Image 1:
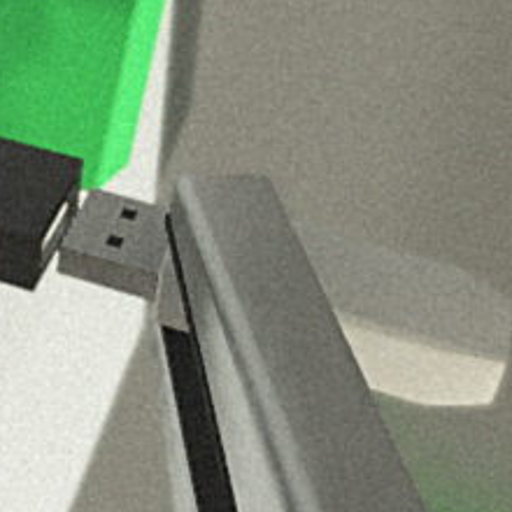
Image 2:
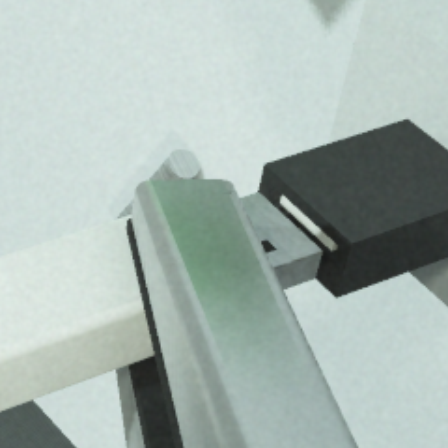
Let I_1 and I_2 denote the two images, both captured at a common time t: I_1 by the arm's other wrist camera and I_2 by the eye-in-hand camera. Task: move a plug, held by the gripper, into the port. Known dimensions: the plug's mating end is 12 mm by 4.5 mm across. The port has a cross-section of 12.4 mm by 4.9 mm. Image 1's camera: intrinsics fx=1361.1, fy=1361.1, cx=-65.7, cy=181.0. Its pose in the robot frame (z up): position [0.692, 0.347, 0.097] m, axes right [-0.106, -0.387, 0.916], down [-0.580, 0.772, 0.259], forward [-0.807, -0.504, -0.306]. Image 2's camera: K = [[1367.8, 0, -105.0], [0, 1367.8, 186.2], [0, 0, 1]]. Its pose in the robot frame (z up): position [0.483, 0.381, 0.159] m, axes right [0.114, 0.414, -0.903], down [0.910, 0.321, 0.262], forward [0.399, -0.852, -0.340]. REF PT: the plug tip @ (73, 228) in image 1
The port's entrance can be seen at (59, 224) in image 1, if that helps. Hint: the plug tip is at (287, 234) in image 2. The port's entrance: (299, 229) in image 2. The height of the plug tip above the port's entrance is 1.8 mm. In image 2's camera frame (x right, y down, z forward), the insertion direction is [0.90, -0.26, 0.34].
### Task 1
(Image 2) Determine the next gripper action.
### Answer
It's lined up and straight, so guide it straight in.
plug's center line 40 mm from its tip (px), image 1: (420, 329)
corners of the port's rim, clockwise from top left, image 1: (78, 179), (75, 209), (40, 272), (42, 240)
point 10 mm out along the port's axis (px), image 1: (140, 247)
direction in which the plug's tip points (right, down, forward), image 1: [-0.91, -0.26, 0.31]
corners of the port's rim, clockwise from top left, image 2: (270, 184), (338, 245), (329, 277), (263, 215)
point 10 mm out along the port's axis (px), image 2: (230, 253)
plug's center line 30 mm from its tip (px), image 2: (69, 308)
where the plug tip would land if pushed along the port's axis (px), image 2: (299, 230)
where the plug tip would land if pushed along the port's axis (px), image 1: (59, 224)

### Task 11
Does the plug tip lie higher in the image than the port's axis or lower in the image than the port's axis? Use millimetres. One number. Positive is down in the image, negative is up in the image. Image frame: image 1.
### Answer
0
